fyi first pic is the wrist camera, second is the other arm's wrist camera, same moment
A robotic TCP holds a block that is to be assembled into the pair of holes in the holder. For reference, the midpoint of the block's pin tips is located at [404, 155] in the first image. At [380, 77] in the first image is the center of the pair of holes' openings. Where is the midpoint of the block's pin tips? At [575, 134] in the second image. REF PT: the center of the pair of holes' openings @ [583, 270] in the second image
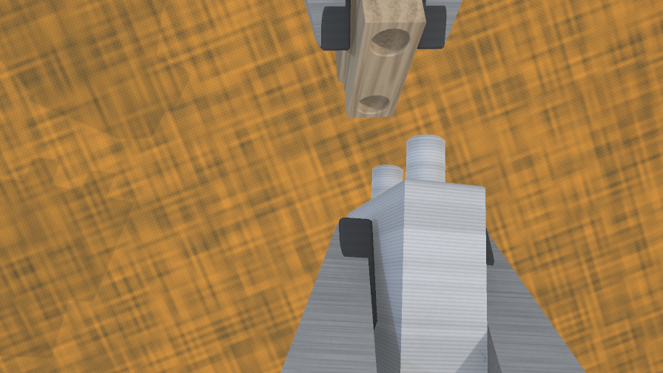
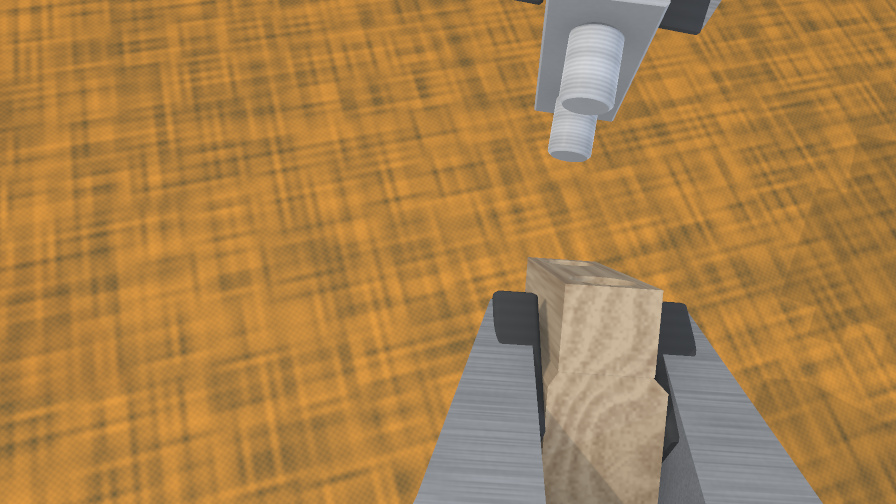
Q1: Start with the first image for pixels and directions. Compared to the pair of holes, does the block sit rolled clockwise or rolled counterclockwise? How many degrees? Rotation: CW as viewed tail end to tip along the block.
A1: Clockwise, 7 deg
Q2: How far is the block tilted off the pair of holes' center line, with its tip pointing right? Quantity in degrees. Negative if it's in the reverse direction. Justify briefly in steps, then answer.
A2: Tip at [404, 155]
30 mm back along its center line: [401, 284]
If it were straight, that would be at [423, 282]
The difference has a component of 22.3 px left
At about 4.64 px/mm, that's 22.3 / 4.64 = 4.8 mm
Its tail end leans asin(4.8 / 30) = 9° that way, so its tip points right
=> 9
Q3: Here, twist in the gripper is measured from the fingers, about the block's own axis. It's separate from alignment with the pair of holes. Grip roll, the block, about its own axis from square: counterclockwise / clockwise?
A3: Clockwise
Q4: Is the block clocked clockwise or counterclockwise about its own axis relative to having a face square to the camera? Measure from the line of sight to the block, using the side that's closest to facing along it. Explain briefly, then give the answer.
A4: Across its tip, its midline runs from [389, 153] to [419, 157]
Square to the camera, that would run from [388, 155] to [420, 155]
So it's rolled about 19° clockwise
=> Clockwise
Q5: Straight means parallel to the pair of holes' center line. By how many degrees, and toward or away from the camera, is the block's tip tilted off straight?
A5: 9 degrees, toward the camera.
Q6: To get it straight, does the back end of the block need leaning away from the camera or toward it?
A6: Toward the camera
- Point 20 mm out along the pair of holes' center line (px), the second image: [593, 149]
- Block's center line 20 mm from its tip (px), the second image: [594, 20]
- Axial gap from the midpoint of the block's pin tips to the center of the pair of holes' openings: 22.2 mm
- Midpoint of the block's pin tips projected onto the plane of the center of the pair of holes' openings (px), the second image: [564, 269]
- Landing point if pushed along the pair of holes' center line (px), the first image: [392, 76]
